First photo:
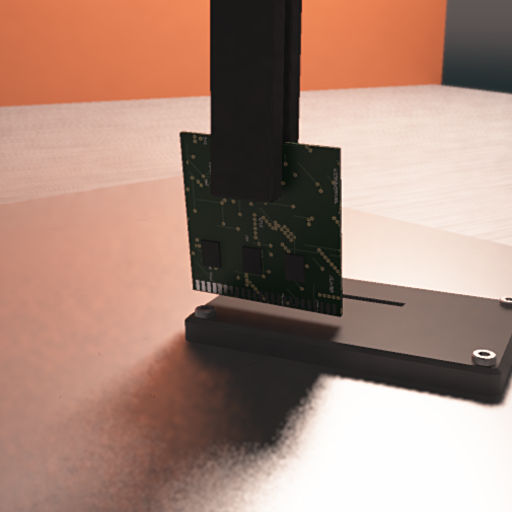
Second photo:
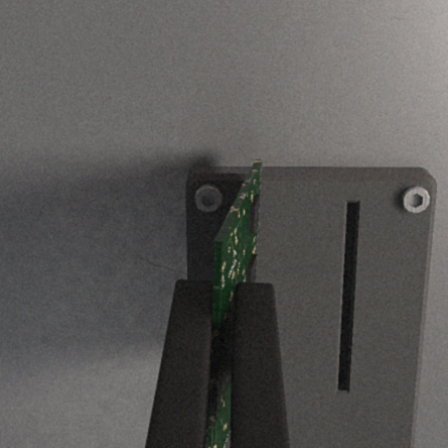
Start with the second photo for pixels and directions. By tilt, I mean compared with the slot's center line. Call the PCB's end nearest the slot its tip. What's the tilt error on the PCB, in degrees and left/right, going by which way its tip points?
9° right
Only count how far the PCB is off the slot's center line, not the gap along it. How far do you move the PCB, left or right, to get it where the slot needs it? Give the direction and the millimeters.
20.4 mm right
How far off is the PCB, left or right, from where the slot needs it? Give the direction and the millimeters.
20.4 mm left
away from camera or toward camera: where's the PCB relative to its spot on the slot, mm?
toward camera, 15.9 mm
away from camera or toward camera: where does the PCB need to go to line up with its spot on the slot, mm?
away from camera, 15.9 mm
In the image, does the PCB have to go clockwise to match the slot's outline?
No.
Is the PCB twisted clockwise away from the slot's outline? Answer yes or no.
Yes
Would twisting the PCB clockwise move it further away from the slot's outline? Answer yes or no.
Yes
